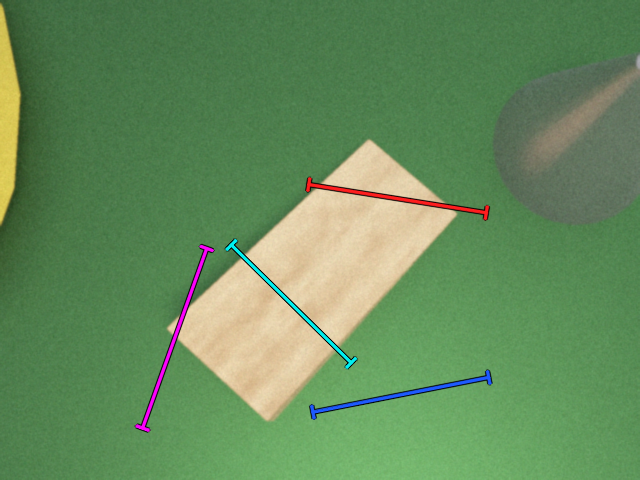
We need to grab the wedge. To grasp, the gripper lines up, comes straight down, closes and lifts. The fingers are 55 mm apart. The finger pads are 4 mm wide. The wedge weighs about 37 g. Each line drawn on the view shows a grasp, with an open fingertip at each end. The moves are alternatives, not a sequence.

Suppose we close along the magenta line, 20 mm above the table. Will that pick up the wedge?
No.

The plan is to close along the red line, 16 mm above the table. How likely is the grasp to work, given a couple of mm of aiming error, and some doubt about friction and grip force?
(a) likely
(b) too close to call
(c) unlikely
c
